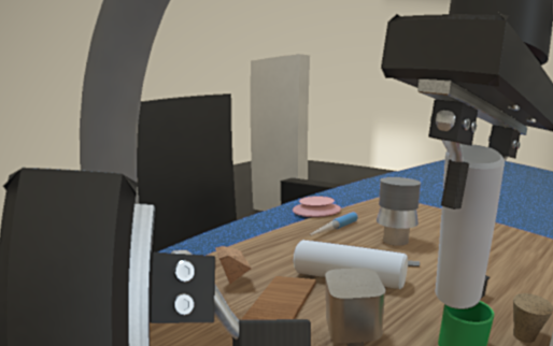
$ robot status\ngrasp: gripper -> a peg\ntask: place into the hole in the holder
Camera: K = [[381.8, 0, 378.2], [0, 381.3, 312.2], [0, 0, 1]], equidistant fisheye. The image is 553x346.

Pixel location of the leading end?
(458, 294)
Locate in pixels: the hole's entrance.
(469, 309)
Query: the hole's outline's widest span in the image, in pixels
46
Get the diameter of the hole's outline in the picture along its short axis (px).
22
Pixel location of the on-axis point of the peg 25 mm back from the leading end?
(462, 263)
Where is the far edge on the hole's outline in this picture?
(471, 299)
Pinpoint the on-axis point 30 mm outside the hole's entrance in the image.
(477, 267)
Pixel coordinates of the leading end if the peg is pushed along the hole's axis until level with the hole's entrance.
(456, 305)
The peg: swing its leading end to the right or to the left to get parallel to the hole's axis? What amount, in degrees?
1 degree left
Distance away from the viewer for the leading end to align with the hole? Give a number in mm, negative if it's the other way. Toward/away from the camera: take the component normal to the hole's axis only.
-2.8
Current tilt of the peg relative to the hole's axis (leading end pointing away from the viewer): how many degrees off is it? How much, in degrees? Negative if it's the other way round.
+16
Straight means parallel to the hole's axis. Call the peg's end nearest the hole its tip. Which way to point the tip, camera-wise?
Toward the camera.
